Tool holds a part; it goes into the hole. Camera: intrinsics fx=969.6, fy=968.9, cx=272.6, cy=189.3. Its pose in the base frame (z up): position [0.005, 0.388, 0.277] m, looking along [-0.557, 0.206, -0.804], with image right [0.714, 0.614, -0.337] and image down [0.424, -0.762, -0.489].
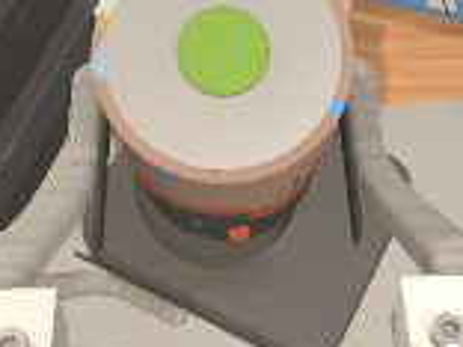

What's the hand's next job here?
Swing the part's back end 6 degrees right, pivoting on its tip. Shift the part 2.4 mm right. Then push it straight in.
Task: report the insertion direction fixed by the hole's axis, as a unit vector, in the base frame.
[-0.59, 0.00, -0.81]
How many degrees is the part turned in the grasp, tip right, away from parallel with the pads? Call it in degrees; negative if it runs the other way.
0
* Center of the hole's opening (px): (223, 180)
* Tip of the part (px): (226, 153)
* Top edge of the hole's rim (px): (223, 102)
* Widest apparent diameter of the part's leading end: 177 px
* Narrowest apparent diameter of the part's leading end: 171 px
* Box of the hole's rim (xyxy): [142, 102, 301, 260]
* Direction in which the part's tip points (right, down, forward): [-0.04, 0.17, 0.98]
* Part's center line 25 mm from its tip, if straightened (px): (241, 125)
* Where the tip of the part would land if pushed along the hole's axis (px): (212, 178)
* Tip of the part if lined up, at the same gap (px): (239, 155)
